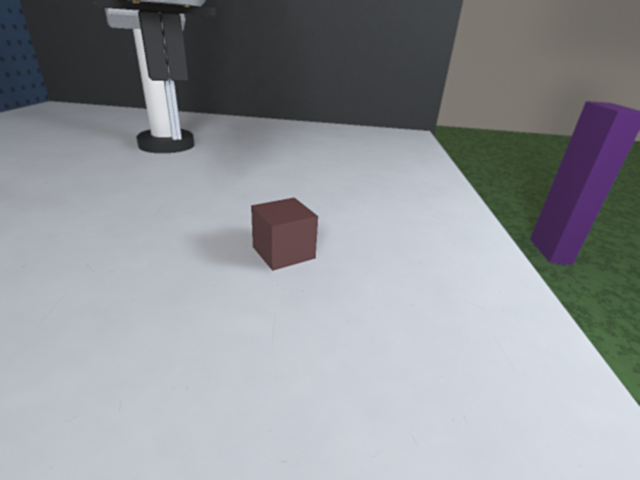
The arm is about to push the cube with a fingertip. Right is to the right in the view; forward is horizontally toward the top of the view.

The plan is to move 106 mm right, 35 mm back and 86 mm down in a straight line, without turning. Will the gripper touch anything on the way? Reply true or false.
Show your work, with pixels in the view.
Path of the gripper's tip: (176, 138) to (287, 243)
Height above the table: 93 mm to 7 mm
After 100 mm, a finger hits the cube at (261, 203).
Answer: true
